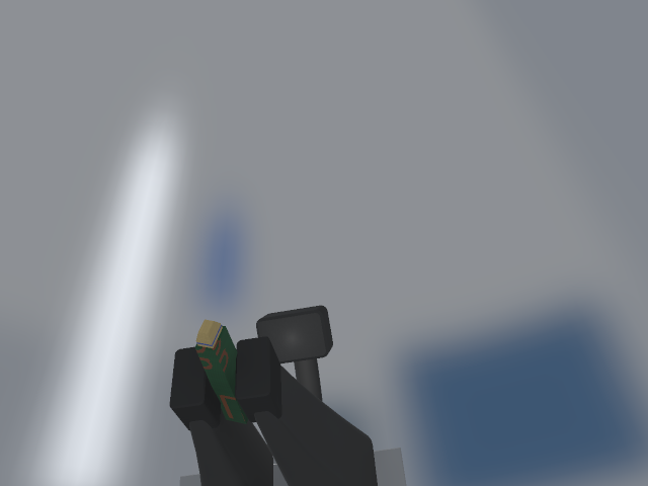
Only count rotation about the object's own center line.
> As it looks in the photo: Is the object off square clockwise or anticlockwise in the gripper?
Clockwise
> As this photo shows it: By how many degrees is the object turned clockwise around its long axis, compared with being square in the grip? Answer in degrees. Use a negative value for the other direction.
19
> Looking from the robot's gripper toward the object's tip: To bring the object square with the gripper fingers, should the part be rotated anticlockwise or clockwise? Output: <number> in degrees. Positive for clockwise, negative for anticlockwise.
19
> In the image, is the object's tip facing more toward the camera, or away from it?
Toward
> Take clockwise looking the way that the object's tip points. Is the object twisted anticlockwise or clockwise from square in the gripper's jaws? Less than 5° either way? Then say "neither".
Anticlockwise
